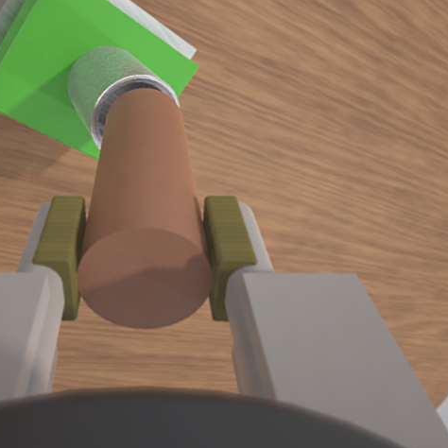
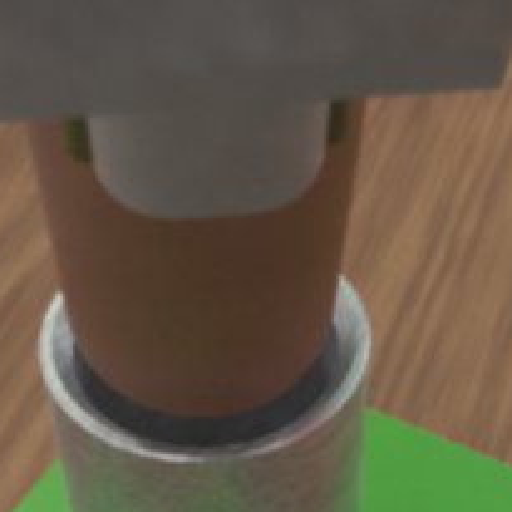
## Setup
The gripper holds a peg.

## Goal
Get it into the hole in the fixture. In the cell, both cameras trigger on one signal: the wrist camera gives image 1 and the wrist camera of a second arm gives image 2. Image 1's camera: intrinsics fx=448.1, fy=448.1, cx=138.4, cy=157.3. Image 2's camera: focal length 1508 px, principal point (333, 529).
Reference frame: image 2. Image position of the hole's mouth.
(205, 332)
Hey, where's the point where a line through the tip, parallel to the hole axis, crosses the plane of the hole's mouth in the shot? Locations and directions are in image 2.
(203, 324)
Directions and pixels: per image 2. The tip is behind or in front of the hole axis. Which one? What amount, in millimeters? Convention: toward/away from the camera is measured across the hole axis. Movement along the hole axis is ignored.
behind, 1.2 mm
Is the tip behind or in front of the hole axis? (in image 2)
behind
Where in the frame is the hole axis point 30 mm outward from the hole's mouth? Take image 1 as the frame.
(167, 156)
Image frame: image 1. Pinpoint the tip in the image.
(144, 125)
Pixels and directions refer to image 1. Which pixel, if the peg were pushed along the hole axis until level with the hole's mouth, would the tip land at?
(140, 120)
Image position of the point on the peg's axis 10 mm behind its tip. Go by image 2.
(199, 244)
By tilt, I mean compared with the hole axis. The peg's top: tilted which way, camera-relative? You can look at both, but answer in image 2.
Toward the camera.
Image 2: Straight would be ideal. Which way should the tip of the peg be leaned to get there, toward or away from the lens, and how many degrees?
Toward the lens, 19.4°
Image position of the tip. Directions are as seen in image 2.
(200, 291)
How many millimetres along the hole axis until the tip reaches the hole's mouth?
4.8 mm
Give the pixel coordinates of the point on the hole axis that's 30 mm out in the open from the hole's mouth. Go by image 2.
(188, 96)
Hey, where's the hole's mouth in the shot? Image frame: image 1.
(137, 120)
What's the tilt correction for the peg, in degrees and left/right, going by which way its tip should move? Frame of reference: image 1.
19.4° left
